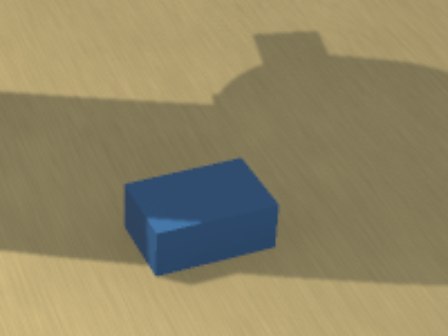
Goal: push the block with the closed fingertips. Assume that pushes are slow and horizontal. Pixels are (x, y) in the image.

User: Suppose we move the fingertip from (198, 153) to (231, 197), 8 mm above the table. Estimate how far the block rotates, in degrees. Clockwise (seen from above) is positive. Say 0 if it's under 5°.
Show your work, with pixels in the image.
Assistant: In the image, it goes mostly down.
The center of mass is at (199, 215).
The push's line passes right of the center of mass.
Pushing down, right of the center of mass, turns it clockwise.
Answer: 30
